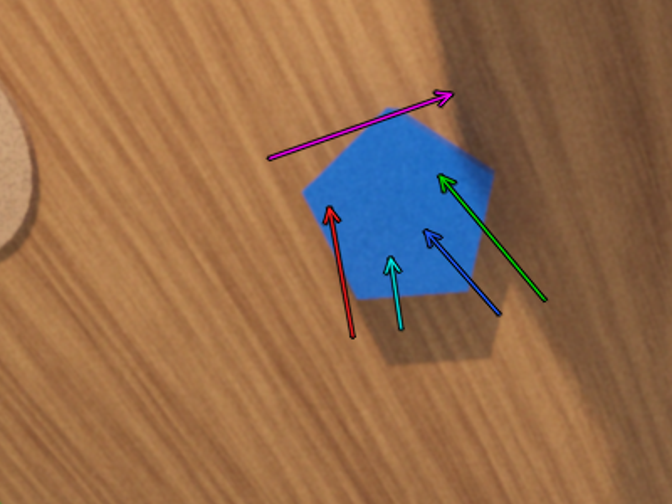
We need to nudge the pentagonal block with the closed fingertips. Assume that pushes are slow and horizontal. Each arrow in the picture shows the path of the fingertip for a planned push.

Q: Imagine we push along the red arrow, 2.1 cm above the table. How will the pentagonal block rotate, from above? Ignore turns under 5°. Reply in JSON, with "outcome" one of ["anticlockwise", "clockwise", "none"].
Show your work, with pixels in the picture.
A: The push goes from (352, 336) to (329, 208).
In the picture, it goes mostly up.
The center of mass is at (407, 211). Projected to the push's height, it's at (404, 214).
The push's line passes left of the center of mass.
Pushing up, left of the center of mass, turns it clockwise.
Answer: {"outcome": "clockwise"}
